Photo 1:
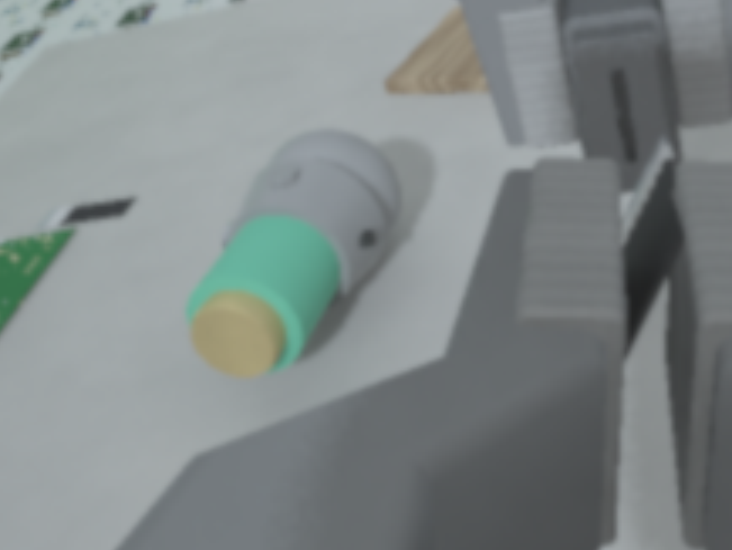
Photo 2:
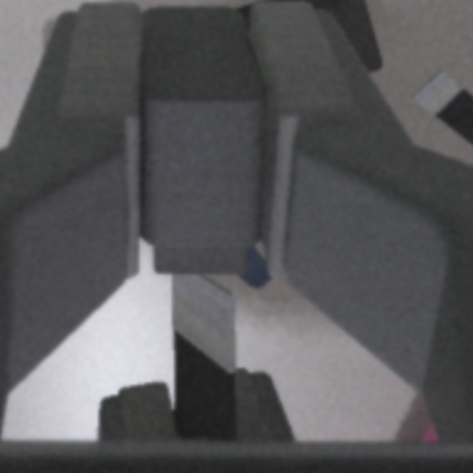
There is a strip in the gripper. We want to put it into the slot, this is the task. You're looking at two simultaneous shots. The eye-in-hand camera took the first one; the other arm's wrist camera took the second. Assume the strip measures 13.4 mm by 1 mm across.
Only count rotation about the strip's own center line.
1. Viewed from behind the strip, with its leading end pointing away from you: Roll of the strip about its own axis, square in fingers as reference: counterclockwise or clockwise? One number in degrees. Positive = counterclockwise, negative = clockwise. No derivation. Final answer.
-24
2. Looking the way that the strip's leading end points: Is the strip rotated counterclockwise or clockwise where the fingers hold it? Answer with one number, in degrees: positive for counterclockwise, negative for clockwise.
-24
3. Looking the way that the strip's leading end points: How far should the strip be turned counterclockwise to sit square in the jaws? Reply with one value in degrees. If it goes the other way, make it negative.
24
